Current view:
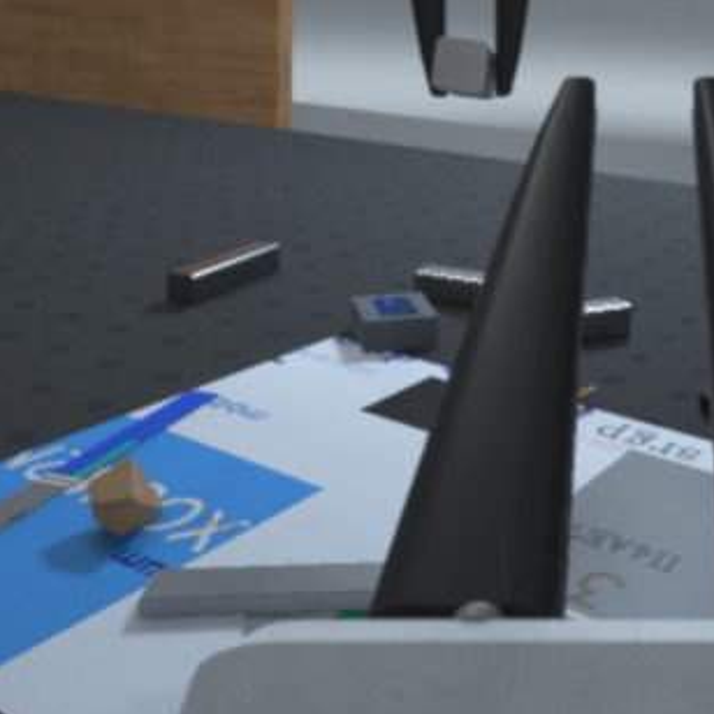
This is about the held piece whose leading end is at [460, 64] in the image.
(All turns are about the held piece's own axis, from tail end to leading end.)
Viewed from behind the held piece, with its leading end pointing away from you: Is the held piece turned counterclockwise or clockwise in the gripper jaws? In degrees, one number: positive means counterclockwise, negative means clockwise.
7
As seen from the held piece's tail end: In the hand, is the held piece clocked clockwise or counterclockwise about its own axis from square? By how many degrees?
7° counterclockwise
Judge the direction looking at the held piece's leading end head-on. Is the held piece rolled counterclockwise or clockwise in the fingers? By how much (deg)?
7° clockwise
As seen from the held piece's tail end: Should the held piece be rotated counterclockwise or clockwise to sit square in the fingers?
Clockwise
